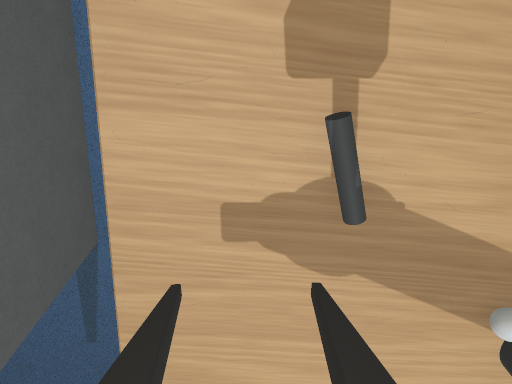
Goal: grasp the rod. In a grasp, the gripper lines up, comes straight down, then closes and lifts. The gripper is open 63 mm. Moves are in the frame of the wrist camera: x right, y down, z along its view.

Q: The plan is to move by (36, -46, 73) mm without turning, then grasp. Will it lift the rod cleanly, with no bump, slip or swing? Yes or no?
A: No

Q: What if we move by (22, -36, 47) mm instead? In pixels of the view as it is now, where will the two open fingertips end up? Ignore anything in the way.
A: (233, 209) and (332, 208)

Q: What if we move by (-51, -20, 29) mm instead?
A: (104, 239) and (214, 238)

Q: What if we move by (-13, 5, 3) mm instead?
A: (156, 297) and (284, 296)

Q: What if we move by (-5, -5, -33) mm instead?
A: (148, 304) and (314, 302)

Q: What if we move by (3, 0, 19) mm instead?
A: (195, 278) and (310, 277)

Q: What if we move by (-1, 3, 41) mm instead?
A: (195, 273) and (298, 272)

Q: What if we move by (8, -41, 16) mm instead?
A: (202, 203) and (320, 202)
